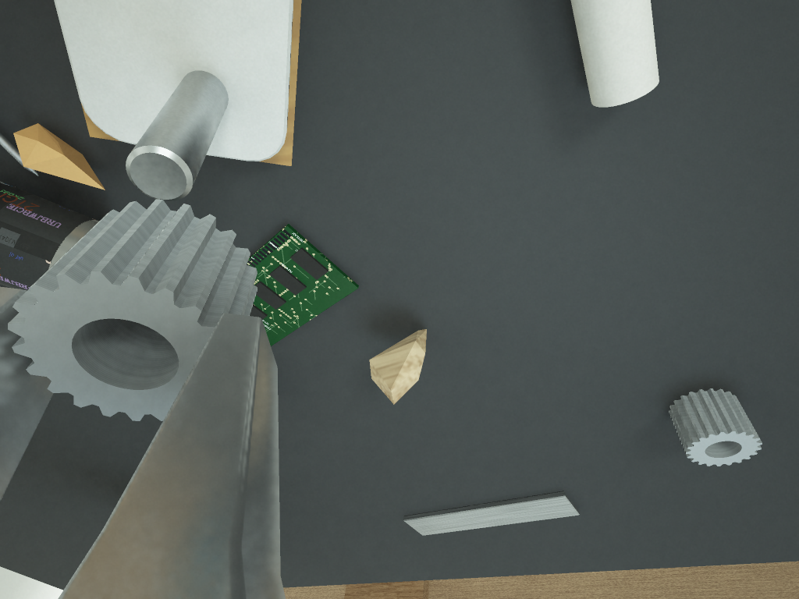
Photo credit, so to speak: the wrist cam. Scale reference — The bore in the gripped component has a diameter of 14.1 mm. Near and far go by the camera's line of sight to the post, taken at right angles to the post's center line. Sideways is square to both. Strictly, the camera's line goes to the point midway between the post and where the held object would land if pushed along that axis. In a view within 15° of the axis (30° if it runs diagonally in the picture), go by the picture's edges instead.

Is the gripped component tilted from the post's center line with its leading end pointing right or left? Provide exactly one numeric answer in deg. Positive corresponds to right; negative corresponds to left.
6
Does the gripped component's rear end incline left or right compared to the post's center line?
left
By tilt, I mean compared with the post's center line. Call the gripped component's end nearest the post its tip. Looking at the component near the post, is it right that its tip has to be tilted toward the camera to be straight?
Yes
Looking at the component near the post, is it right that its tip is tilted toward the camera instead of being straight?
No
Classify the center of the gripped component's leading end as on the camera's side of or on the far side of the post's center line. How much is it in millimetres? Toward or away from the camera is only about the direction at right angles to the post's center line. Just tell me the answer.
far side, 2.1 mm
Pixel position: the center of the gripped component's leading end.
[176, 273]
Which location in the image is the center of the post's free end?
[158, 177]
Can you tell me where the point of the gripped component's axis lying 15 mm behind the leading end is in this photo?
[146, 324]
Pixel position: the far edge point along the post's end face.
[150, 196]
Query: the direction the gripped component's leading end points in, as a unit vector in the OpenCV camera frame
[-0.09, -0.59, 0.80]
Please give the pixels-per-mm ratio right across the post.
5.6
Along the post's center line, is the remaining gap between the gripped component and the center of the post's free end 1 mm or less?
no
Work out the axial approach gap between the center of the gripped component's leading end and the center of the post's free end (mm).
22.9 mm
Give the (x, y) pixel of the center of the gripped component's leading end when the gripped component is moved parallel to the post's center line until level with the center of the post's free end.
[202, 206]
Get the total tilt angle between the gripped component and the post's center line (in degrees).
8°
